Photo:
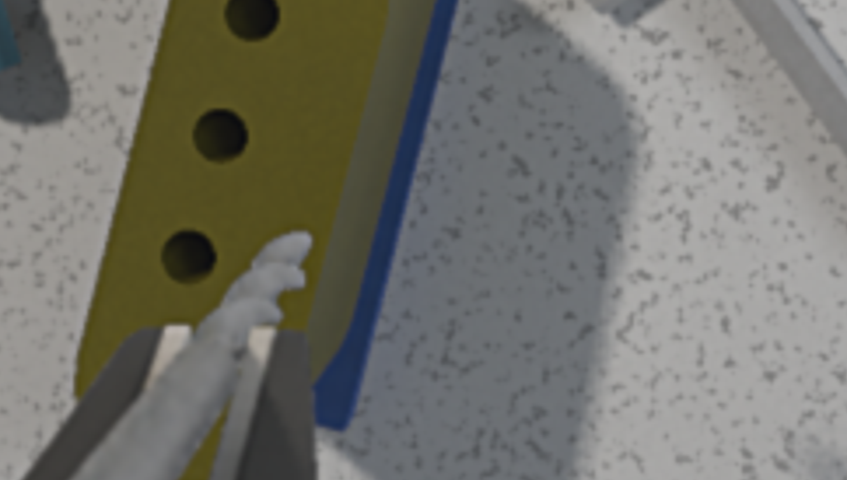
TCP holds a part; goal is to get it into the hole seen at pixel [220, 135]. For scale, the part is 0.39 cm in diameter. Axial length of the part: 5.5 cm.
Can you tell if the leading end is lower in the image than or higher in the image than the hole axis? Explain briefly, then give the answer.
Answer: Leading end at [292, 254], hole at [220, 135]
Gap along the axis ≈ 28.8 mm
Pushed straight in, it lands at [365, 182]
Its miss has a component of 45.8 px down in the image
Scale that way ≈ 10.99 px/mm
Offset = 45.8 / 10.99 = 4.2 mm
=> lower
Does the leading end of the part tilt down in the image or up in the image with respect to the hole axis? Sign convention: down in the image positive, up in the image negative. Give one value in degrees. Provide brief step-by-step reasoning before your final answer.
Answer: Leading end at [292, 254]
30 mm back along its center line: [205, 373]
If it were straight, that would be at [168, 376]
The difference has a component of 3.1 px up in the image
At about 17.8 px/mm, that's 3.1 / 17.8 = 0.2 mm
Its back end leans asin(0.2 / 30) = 0° that way
=> 0
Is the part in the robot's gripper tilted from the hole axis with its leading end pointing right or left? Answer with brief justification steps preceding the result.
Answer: Leading end at [292, 254]
30 mm back along its center line: [205, 373]
If it were straight, that would be at [168, 376]
The difference has a component of 36.3 px right
At about 17.69 px/mm, that's 36.3 / 17.69 = 2.1 mm
Its back end leans asin(2.1 / 30) = 4° that way, so its leading end points left
=> left
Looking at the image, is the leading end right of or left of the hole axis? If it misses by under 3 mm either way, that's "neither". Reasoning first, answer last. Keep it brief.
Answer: Leading end at [292, 254], hole at [220, 135]
Gap along the axis ≈ 28.8 mm
Pushed straight in, it lands at [365, 182]
Its miss has a component of 144.9 px right
Scale that way ≈ 10.93 px/mm
Offset = 144.9 / 10.93 = 13.3 mm
=> right
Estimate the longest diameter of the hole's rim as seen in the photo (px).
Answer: 56
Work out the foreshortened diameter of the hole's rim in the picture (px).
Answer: 55
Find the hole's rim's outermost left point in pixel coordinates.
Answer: [192, 135]
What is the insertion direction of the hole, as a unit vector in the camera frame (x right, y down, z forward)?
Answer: [0.03, -0.01, 1.00]
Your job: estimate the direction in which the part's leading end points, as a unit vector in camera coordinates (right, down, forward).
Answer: [-0.04, -0.01, 1.00]
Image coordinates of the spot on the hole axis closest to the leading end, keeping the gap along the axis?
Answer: [114, 197]
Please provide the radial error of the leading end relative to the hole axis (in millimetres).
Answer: 13.9
